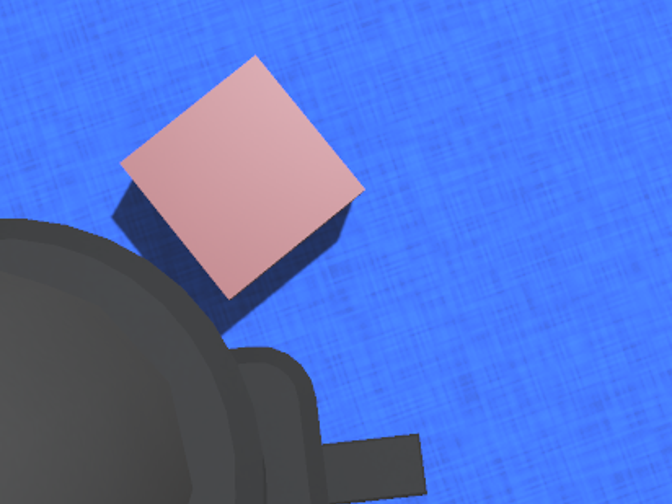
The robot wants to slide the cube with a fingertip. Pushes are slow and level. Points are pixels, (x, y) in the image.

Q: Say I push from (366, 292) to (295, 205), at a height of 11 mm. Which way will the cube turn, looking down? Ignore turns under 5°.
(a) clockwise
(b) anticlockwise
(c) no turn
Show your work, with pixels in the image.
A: In the image, it goes mostly up.
The center of mass is at (242, 183).
The push's line passes right of the center of mass.
Pushing up, right of the center of mass, turns it counterclockwise.
Answer: b
